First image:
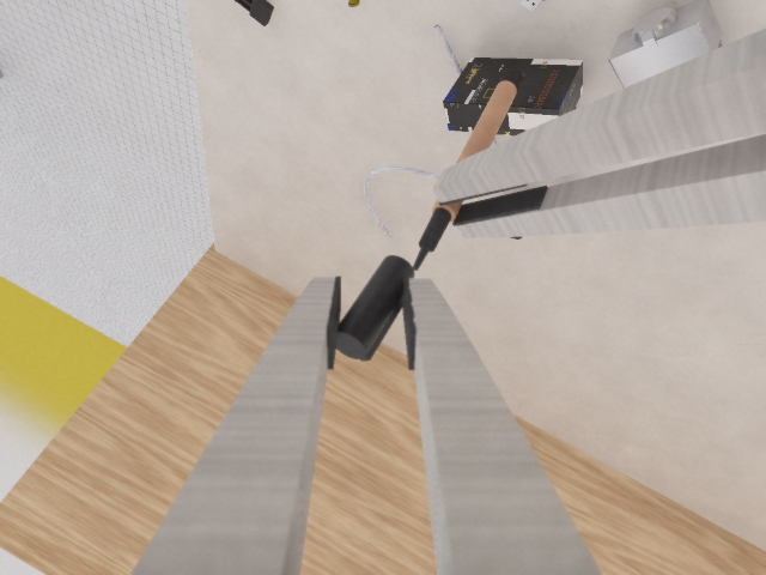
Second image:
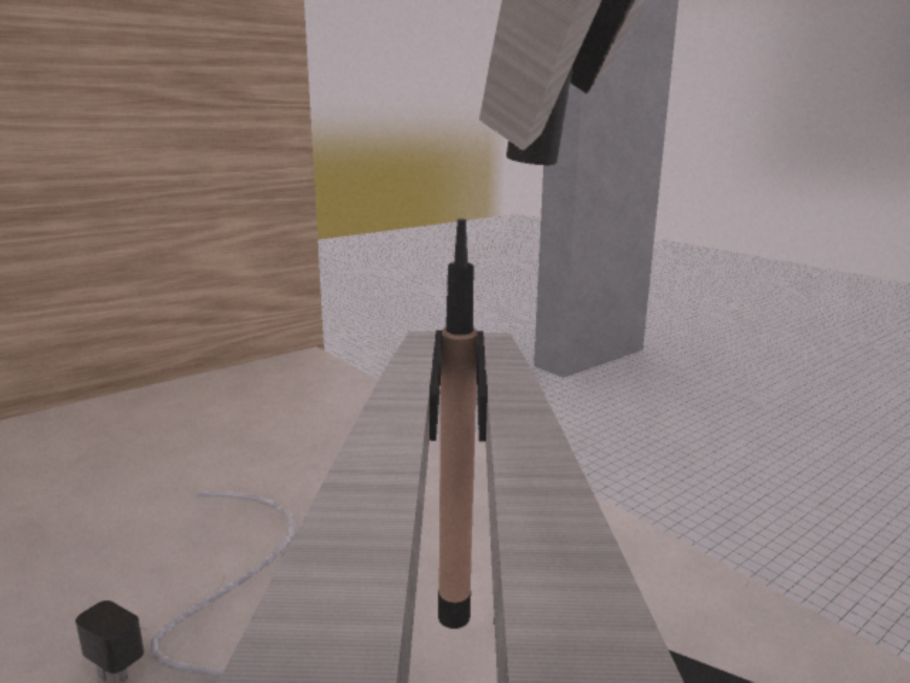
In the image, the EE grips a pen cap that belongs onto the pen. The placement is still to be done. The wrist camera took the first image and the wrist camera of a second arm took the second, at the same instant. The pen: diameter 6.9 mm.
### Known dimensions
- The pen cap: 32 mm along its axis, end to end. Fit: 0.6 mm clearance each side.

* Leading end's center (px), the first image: (398, 268)
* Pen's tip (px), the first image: (415, 268)
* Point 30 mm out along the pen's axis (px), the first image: (380, 337)
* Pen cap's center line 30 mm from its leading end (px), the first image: (352, 339)
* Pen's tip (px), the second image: (461, 219)
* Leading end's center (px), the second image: (531, 160)
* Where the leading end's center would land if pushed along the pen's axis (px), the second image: (527, 231)
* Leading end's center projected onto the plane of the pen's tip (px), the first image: (417, 233)
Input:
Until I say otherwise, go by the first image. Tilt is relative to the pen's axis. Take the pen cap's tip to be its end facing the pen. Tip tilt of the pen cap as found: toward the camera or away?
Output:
As found, the tip is tilted 4° away from the camera.
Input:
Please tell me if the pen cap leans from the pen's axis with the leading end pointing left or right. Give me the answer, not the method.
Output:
Right
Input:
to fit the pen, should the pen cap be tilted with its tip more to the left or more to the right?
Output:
left
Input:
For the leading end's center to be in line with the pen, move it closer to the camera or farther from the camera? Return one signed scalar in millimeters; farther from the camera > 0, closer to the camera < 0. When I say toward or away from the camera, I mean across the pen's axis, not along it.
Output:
17.1
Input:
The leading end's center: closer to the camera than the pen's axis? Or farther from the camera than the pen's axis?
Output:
Closer
